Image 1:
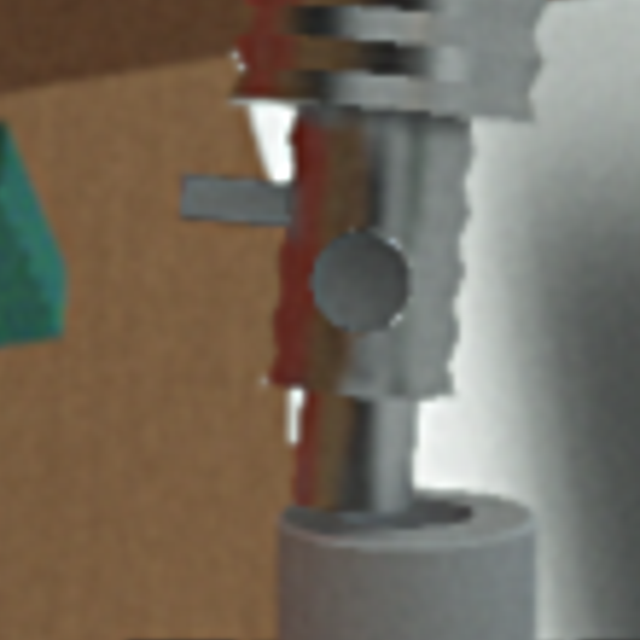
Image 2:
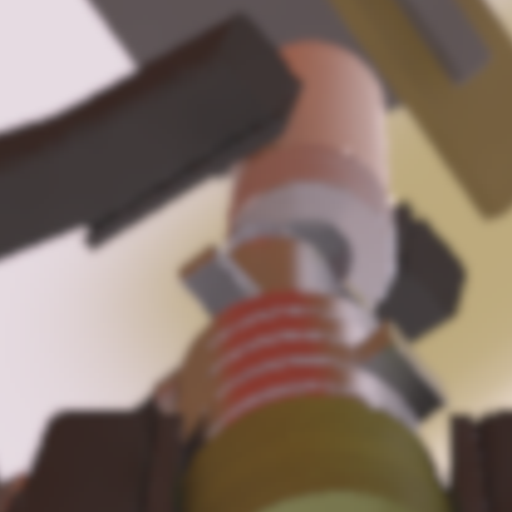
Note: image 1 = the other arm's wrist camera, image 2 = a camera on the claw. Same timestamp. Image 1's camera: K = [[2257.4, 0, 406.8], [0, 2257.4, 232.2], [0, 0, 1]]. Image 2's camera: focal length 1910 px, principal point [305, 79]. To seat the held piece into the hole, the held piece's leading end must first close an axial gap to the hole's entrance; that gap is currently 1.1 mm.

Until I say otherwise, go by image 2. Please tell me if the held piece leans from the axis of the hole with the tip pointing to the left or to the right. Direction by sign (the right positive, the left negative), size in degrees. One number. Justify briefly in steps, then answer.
Tip at [263, 255]
30 mm back along its center line: [296, 436]
If it were straight, that would be at [253, 434]
The difference has a component of 43.4 px to the right
At about 12.81 px/mm, that's 43.4 / 12.81 = 3.4 mm
Its back end leans asin(3.4 / 30) = 7° that way, so its tip points to the left
=> -7
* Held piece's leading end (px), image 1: [351, 505]
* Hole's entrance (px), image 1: [407, 512]
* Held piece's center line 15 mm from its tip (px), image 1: [371, 254]
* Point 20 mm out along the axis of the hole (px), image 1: [407, 185]
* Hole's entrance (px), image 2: [309, 258]
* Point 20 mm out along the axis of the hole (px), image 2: [308, 369]
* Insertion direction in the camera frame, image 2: [0.01, -0.37, 0.93]
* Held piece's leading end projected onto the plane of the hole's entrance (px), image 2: [263, 250]
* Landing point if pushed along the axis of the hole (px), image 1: [351, 522]
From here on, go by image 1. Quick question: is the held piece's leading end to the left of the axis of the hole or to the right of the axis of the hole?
Left
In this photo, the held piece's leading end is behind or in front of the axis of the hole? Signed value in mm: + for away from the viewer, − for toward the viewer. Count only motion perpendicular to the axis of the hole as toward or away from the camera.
-2.7
